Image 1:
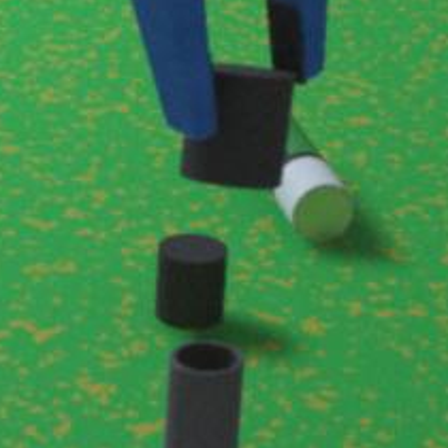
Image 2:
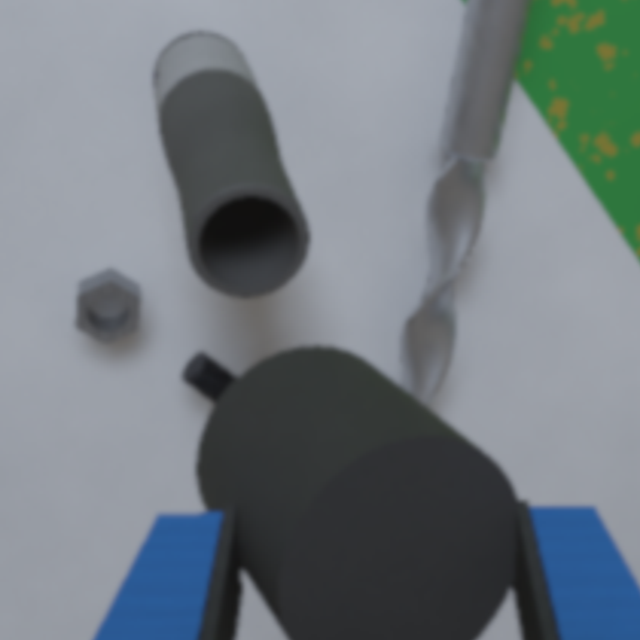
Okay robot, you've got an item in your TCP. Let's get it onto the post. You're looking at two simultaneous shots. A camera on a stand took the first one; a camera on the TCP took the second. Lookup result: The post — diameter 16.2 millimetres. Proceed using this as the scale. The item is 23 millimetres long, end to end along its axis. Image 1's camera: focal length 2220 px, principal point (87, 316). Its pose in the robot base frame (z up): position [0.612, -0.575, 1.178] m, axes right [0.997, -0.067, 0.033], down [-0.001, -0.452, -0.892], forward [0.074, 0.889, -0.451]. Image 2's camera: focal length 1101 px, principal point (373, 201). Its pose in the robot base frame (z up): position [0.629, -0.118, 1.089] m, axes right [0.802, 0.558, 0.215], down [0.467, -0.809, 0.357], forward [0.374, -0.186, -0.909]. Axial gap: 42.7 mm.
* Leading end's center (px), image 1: (230, 180)
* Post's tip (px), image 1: (206, 357)
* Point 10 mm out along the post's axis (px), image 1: (209, 315)
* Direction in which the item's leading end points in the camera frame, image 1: [-0.11, 0.97, 0.21]
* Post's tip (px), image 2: (249, 242)
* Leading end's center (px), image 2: (301, 449)
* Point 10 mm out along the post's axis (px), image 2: (258, 275)
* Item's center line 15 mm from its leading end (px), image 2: (365, 519)
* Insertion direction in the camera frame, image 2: [-0.22, -0.36, 0.91]
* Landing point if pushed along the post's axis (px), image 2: (251, 267)
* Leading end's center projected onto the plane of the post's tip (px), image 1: (217, 363)
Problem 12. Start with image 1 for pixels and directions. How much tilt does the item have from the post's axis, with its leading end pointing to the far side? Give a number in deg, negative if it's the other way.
-15
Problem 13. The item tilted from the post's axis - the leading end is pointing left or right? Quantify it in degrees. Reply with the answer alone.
3 degrees left
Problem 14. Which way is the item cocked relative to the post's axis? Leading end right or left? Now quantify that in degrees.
3 degrees left
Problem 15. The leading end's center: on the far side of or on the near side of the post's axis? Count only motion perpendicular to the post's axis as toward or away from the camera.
Near side
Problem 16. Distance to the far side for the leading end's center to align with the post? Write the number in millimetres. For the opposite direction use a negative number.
+2.5
